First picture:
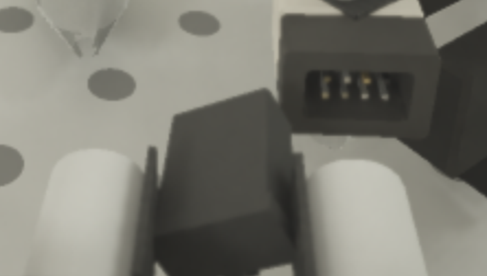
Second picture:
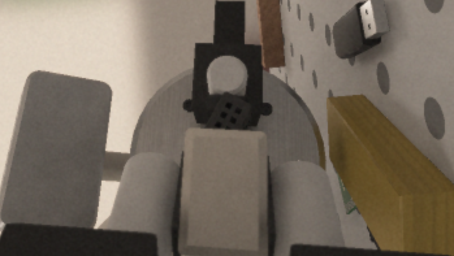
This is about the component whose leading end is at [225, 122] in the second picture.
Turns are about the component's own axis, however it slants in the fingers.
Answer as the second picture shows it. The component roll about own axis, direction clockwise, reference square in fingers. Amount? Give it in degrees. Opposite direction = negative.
27

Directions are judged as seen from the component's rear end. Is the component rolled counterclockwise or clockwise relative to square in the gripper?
Counterclockwise

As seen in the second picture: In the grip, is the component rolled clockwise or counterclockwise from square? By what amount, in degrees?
Clockwise, 27 degrees

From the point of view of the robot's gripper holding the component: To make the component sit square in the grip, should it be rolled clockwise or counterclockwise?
Clockwise
